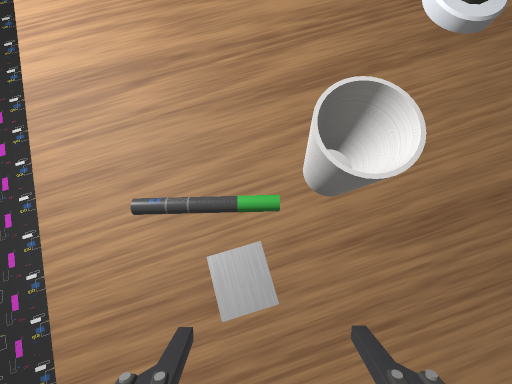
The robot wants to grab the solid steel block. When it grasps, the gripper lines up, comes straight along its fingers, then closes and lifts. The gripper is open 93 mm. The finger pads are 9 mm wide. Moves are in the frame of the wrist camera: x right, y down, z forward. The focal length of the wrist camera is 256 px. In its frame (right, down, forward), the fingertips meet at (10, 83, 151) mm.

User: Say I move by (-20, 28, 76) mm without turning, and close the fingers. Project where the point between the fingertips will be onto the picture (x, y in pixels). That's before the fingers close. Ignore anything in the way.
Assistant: (243, 317)

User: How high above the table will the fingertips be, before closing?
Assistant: 5 mm

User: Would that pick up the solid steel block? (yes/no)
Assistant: no
